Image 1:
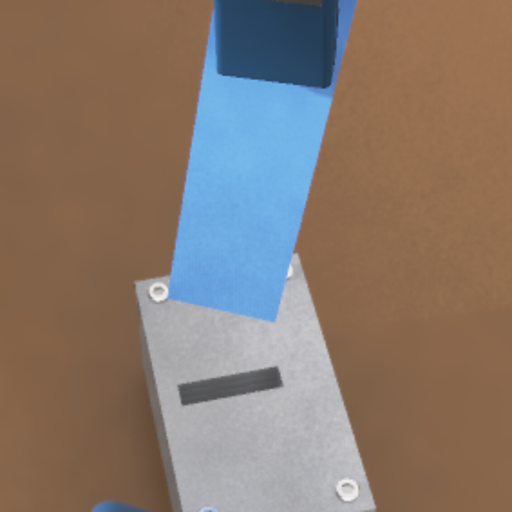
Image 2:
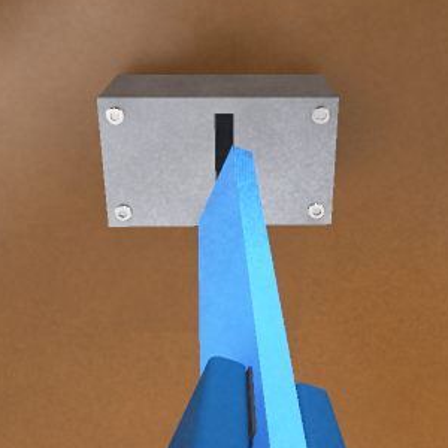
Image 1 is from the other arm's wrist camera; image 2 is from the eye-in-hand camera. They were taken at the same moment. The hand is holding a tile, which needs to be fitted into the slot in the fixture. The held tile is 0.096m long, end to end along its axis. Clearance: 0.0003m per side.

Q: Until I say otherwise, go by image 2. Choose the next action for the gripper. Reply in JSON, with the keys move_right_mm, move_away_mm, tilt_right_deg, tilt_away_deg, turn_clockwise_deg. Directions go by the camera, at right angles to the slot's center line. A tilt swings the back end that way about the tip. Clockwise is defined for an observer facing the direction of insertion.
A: {"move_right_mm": 0.0, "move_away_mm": 1.6, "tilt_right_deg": -3, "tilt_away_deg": -9, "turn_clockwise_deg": -22}
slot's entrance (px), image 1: (230, 385)
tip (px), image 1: (223, 301)
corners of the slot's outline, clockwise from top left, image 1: (177, 384), (278, 366), (283, 386), (181, 406)
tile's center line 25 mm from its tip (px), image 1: (238, 229)
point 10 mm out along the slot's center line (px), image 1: (230, 364)
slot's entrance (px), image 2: (224, 152)
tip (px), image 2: (224, 187)
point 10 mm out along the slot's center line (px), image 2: (224, 162)
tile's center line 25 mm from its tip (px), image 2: (228, 239)
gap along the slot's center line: 36.8 mm
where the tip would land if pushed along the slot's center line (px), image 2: (224, 147)
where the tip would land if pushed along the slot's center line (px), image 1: (224, 387)
